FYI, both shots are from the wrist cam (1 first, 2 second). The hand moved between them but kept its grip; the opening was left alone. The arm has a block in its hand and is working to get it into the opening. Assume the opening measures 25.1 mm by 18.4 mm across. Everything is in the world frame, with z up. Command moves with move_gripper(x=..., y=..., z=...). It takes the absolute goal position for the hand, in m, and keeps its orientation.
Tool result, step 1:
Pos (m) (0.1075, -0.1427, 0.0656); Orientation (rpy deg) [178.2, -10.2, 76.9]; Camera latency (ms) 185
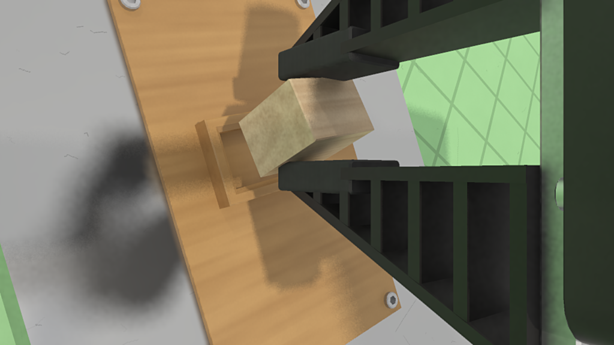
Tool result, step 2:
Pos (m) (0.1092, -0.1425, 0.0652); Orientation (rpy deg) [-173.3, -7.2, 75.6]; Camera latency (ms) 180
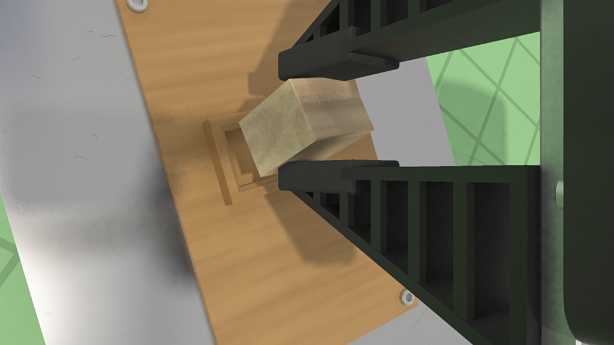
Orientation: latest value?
[-173.3, -7.2, 75.6]
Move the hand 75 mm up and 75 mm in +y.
move_gripper(x=0.1092, y=-0.0675, z=0.1402)
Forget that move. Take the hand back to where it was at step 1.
move_gripper(x=0.1075, y=-0.1427, z=0.0656)
